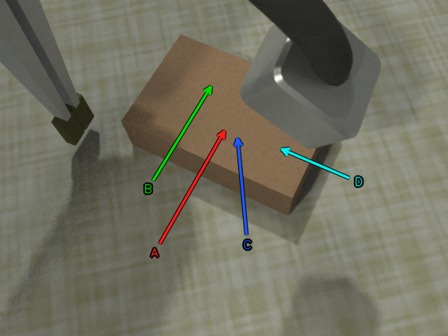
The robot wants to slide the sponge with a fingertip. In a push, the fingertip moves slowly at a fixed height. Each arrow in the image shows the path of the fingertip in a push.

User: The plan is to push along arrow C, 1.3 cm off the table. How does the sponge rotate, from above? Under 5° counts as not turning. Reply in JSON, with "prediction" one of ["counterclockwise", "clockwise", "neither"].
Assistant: {"prediction": "counterclockwise"}
